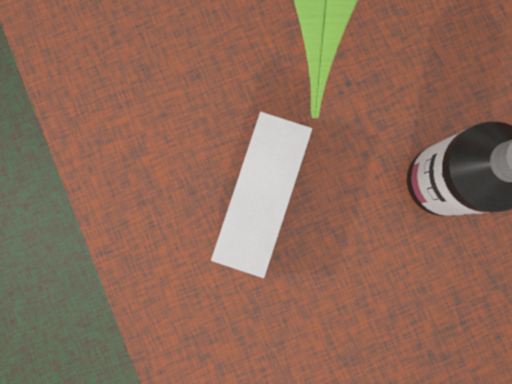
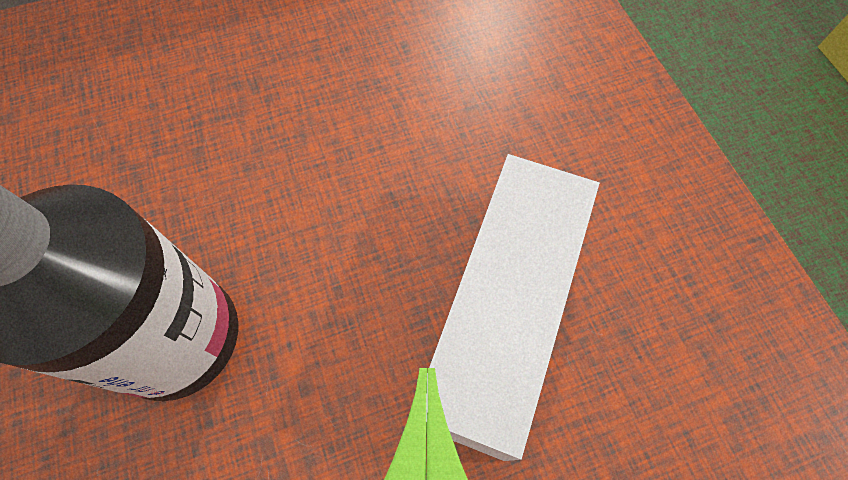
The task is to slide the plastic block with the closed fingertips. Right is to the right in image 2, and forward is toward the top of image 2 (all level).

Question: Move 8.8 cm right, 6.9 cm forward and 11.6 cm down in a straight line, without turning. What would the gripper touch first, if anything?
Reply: The plastic block
